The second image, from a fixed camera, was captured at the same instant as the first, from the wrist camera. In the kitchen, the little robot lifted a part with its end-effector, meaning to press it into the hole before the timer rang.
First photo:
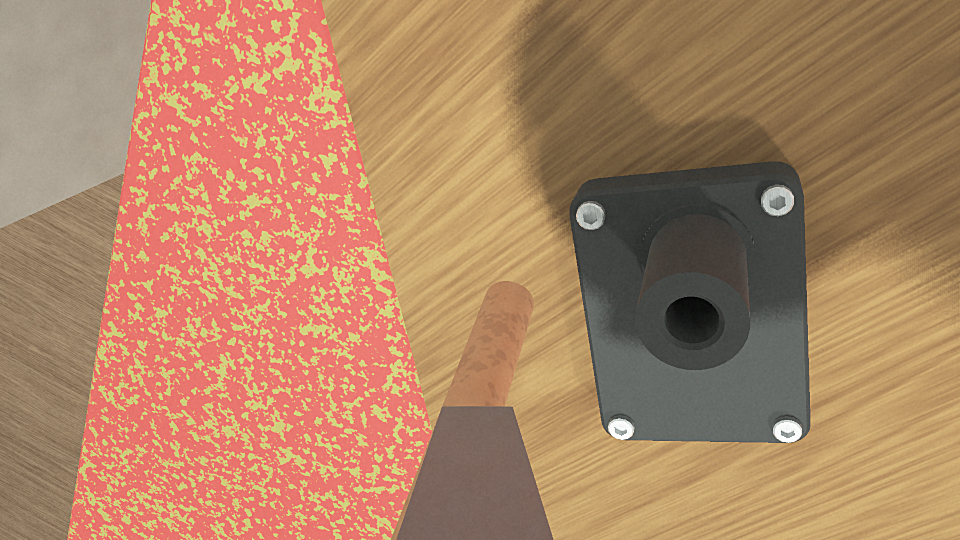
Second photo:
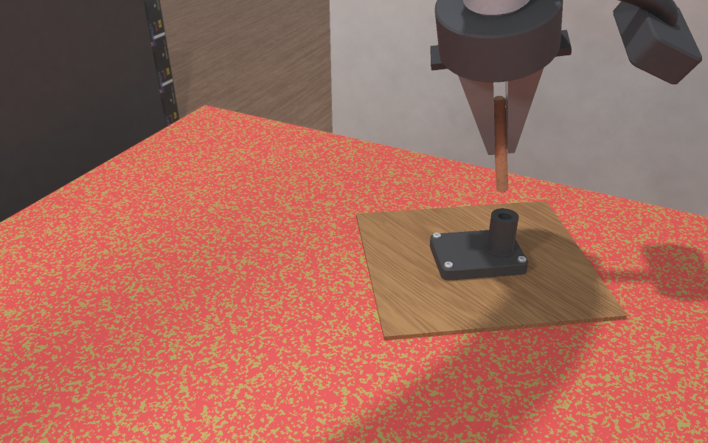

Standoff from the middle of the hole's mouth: 3 mm
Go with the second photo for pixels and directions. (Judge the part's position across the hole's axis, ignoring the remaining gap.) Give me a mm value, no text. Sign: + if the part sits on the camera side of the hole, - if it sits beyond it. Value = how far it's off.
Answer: -35
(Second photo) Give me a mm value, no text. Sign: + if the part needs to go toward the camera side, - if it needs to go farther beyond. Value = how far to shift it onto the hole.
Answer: 35
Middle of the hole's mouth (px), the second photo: (505, 215)
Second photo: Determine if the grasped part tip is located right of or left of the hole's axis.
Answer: Left
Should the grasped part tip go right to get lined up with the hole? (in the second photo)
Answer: Yes
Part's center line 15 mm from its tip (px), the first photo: (494, 344)
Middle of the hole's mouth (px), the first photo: (691, 322)
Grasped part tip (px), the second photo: (502, 189)
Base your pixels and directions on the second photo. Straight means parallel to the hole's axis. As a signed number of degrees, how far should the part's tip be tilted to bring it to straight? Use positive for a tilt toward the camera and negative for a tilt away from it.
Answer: +4°
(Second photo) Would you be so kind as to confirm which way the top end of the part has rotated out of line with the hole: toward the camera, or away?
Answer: Toward
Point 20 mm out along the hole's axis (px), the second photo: (508, 193)
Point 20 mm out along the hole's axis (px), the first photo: (686, 378)
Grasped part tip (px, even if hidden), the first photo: (510, 297)
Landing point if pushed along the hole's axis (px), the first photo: (514, 291)
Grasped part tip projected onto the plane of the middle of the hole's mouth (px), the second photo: (501, 192)
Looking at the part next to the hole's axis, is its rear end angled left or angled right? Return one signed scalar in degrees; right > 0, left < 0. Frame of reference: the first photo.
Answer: 4
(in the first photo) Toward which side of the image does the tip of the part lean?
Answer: Left
